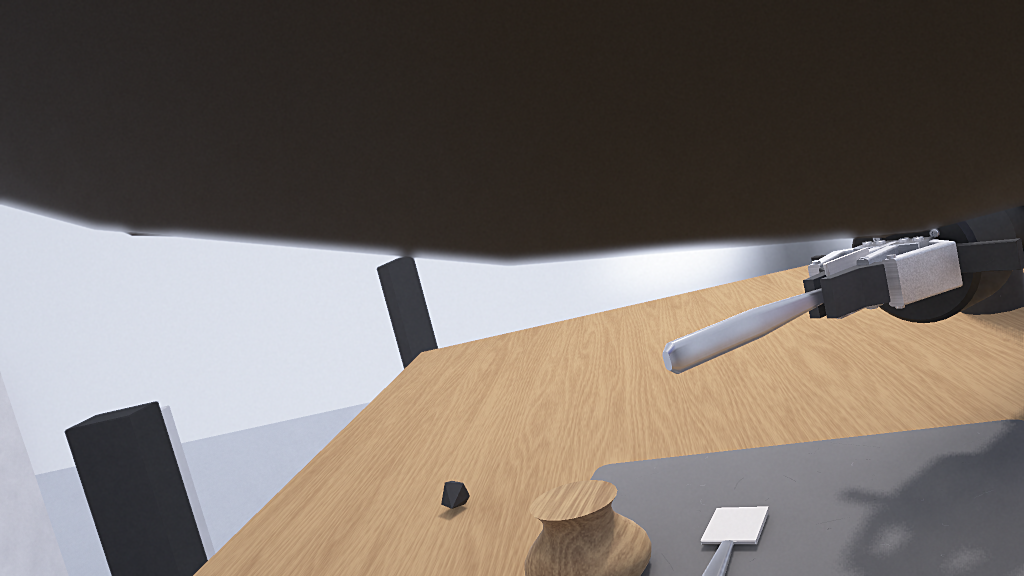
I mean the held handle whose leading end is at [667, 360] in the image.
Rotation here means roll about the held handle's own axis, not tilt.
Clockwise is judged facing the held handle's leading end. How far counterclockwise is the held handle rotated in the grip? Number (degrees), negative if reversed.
5
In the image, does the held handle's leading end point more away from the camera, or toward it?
Toward
